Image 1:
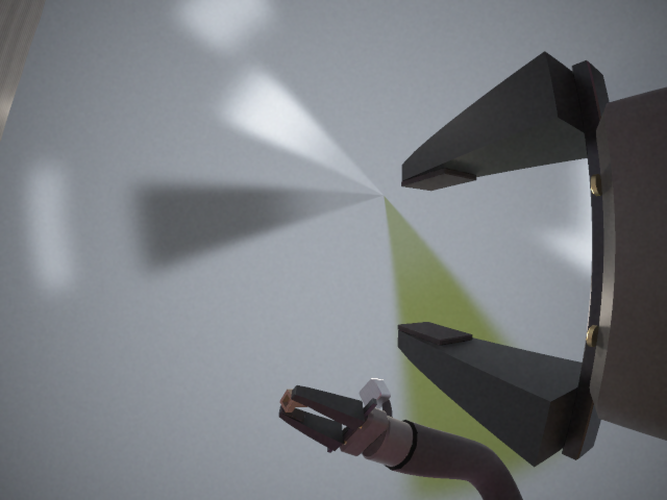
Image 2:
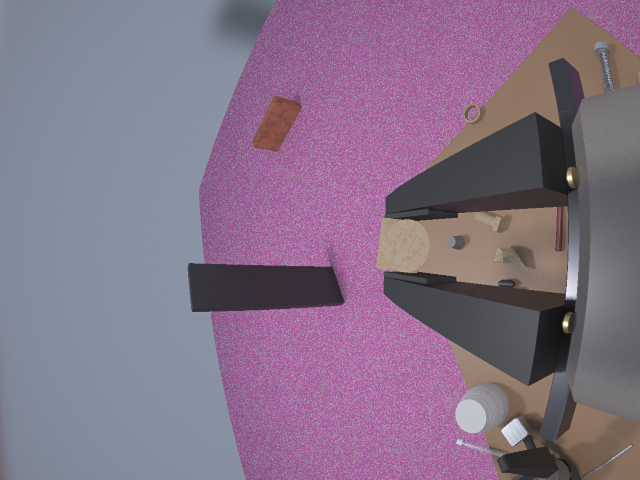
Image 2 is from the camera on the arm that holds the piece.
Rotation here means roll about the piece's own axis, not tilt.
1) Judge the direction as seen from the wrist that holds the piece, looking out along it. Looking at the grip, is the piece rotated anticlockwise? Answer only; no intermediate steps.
No
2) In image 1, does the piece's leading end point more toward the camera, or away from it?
Toward
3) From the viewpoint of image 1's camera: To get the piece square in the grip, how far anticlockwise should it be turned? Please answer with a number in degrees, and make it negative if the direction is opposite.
-5.7
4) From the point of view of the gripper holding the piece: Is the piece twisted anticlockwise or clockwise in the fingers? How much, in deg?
Clockwise, 5.7 degrees
